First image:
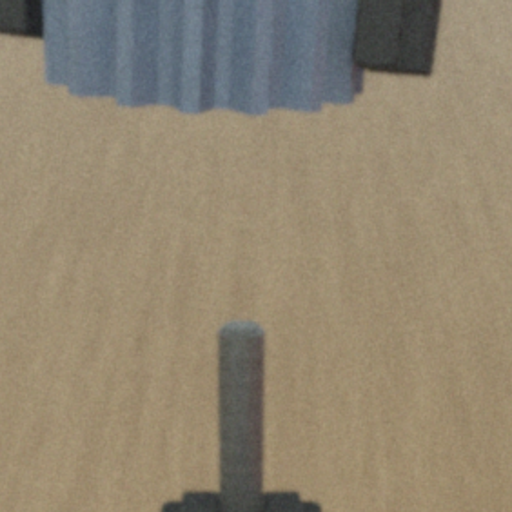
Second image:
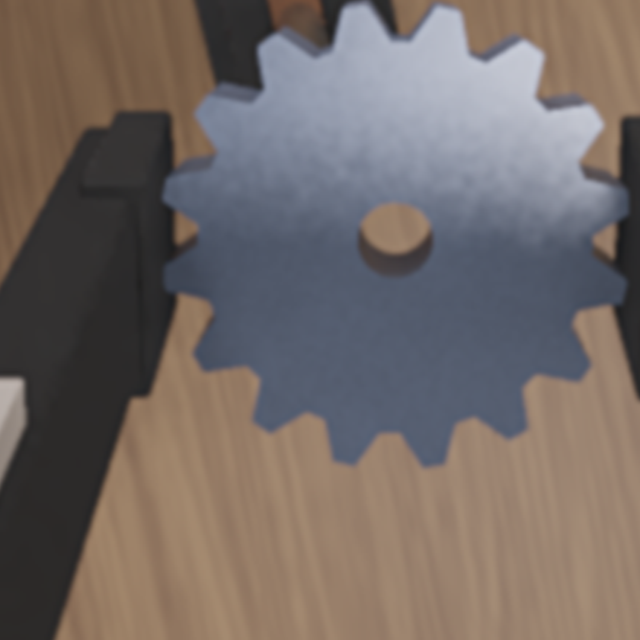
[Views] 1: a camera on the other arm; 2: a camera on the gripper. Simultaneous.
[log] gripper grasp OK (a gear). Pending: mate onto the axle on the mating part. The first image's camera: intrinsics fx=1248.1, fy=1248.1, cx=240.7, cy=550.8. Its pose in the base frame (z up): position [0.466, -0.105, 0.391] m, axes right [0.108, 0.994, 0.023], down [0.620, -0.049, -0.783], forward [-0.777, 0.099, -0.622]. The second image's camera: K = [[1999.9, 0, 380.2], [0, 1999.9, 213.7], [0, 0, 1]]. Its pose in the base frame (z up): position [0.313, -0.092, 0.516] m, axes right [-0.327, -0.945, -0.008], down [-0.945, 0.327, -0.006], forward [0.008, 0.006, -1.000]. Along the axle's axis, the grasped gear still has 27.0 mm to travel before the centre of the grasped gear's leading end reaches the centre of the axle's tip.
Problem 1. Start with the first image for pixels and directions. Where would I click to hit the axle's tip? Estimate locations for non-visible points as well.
(241, 325)

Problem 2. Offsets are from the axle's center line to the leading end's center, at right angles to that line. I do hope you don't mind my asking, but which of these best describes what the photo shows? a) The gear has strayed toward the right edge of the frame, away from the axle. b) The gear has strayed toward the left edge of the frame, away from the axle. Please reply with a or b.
b

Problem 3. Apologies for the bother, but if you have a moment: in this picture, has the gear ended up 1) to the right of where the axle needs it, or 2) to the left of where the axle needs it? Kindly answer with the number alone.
2

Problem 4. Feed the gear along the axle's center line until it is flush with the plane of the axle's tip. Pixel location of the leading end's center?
(206, 303)

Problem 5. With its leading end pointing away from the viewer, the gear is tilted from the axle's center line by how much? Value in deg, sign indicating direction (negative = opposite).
4

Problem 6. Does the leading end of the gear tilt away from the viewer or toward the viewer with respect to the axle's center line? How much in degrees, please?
4 deg away

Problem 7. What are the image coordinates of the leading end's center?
(203, 82)

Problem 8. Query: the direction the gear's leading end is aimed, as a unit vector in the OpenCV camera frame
[-0.06, 0.86, 0.50]

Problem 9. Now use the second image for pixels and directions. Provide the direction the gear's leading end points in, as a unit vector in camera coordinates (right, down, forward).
[0.01, -0.14, 0.99]

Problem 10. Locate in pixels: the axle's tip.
(311, 79)

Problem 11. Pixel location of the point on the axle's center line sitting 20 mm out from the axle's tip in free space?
(317, 107)

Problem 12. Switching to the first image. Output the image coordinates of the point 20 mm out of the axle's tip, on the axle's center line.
(241, 155)

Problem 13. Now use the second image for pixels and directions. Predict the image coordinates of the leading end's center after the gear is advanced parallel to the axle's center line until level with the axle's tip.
(377, 165)

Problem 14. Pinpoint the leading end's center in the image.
(395, 217)

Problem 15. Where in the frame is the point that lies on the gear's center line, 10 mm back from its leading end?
(395, 235)

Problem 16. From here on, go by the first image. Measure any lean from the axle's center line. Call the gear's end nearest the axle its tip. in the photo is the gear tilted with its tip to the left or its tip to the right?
left

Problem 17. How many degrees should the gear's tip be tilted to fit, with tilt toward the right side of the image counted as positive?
3°

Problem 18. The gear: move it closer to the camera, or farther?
Closer

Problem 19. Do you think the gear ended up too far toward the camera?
No

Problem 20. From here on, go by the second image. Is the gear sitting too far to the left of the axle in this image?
No

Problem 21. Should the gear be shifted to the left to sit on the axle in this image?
Yes
